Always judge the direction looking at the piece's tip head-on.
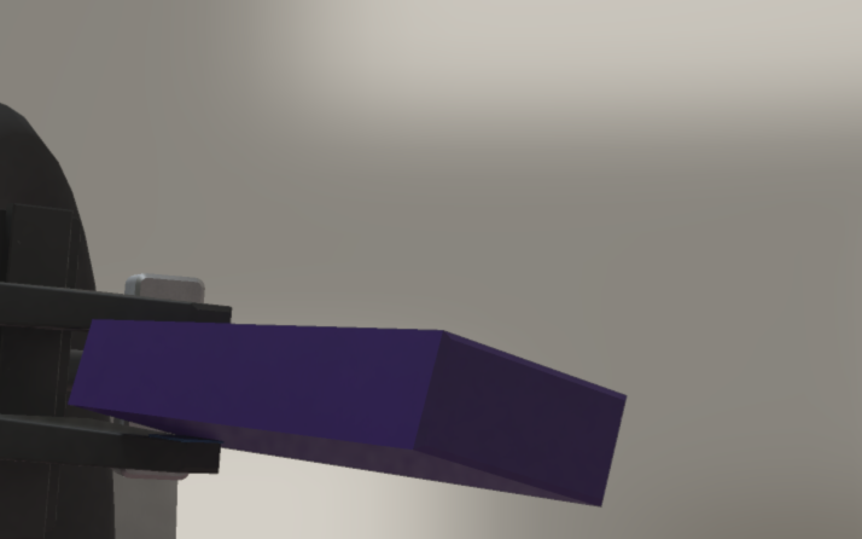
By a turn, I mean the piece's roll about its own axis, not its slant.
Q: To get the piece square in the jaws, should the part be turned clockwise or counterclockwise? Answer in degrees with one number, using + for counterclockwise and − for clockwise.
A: 12.1
